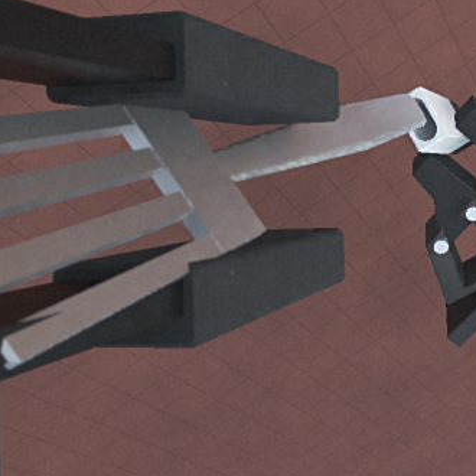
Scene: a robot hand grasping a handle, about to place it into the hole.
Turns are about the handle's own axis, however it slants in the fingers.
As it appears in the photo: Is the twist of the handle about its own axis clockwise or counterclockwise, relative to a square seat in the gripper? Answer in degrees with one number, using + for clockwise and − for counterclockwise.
-31
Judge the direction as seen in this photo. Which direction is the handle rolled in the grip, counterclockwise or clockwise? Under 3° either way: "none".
counterclockwise
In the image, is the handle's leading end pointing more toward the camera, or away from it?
away
